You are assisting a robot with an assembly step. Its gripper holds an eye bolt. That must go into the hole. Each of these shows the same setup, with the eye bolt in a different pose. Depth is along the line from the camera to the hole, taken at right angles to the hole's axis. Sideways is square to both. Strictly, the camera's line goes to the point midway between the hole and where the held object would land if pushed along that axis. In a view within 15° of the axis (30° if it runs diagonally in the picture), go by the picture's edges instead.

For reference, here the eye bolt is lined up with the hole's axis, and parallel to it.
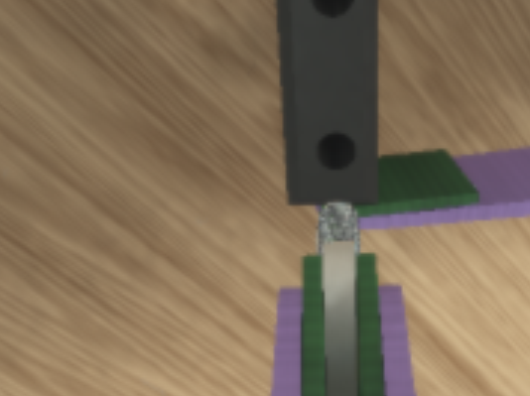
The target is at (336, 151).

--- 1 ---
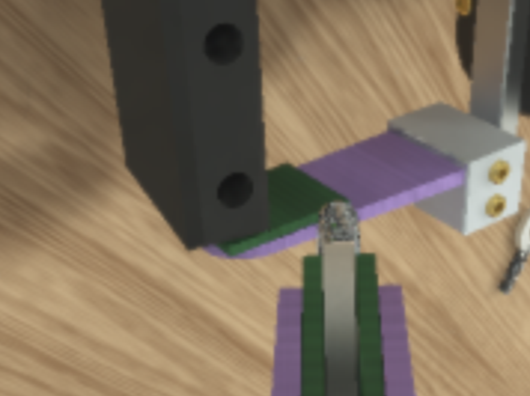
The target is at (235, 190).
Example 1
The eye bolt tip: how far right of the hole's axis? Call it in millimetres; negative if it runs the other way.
9
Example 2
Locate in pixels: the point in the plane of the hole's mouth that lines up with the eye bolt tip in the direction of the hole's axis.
(259, 141)
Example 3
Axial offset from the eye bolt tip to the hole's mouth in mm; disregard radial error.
29 mm

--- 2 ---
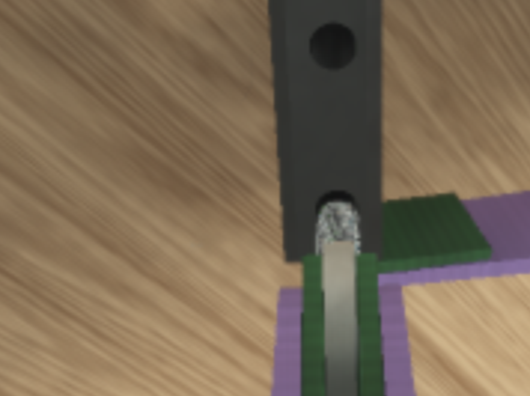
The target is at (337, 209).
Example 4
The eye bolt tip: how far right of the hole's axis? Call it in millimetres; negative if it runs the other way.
0
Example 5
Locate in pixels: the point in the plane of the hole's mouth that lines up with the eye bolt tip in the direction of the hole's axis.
(337, 195)
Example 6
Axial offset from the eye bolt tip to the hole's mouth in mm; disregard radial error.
7 mm

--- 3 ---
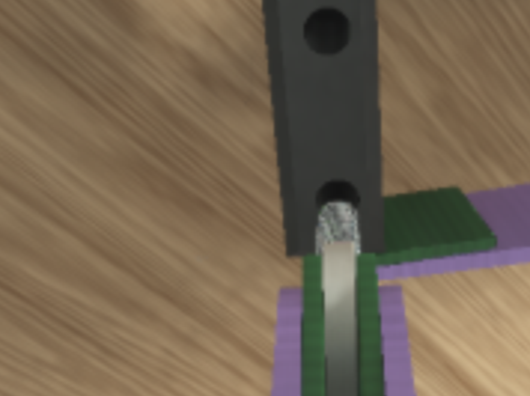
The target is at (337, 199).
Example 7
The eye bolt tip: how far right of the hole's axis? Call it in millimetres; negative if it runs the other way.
0
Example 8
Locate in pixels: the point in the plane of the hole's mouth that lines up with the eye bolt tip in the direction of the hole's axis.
(337, 198)
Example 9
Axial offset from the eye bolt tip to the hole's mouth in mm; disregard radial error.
7 mm

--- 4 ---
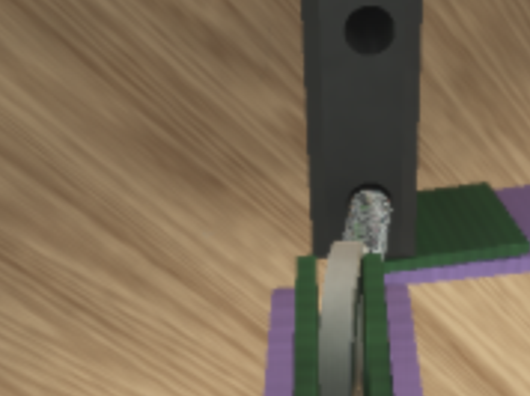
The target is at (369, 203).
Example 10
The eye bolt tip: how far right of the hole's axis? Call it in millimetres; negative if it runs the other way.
0
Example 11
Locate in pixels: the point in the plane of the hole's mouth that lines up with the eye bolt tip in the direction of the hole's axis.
(370, 204)
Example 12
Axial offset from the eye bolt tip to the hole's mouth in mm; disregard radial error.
1 mm

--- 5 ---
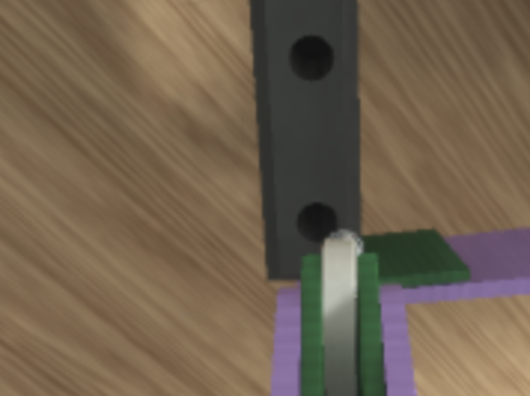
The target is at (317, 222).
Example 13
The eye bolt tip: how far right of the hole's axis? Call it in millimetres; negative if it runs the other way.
4
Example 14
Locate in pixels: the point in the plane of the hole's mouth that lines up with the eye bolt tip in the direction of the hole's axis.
(342, 223)
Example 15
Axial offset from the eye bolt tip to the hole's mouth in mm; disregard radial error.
11 mm

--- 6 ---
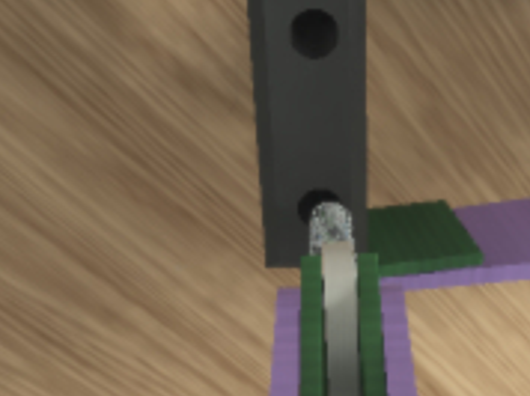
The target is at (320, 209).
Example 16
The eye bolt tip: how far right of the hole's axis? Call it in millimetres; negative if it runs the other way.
1
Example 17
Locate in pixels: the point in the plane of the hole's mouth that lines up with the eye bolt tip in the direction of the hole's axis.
(330, 216)
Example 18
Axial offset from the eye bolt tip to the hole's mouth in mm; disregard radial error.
1 mm
